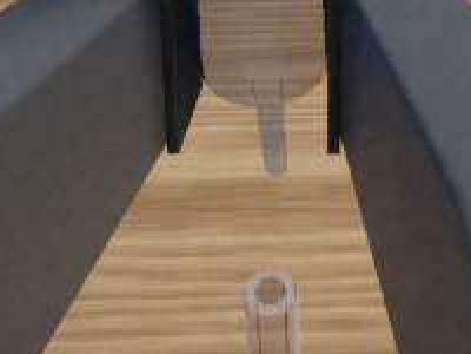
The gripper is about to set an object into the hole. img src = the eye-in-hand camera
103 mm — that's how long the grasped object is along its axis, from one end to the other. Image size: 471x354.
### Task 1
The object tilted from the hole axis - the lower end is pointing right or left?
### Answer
Right
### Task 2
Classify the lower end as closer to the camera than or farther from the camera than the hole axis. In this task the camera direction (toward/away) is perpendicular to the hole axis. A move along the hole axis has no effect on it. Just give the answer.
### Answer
Farther
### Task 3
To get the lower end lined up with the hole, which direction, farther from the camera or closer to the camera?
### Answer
Closer
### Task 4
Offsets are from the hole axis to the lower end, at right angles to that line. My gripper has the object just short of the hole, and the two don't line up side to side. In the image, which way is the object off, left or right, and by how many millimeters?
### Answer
Right, 2 mm
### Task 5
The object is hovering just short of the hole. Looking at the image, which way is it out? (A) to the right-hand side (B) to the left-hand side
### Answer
A
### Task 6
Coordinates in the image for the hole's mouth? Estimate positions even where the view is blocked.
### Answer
(270, 290)
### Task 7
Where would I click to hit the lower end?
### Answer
(276, 167)
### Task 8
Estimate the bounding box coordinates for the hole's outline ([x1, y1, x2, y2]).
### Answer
[254, 277, 285, 304]
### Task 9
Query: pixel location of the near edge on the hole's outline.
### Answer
(271, 304)
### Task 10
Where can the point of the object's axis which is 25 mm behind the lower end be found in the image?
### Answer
(261, 29)
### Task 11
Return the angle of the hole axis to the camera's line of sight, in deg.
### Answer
34°
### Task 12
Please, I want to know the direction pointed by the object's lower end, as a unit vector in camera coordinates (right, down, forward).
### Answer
[0.04, 0.78, 0.62]
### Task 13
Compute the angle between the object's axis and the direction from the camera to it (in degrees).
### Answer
41°
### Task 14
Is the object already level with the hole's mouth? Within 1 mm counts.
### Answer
No
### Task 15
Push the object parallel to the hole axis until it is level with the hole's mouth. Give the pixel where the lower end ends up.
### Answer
(281, 274)
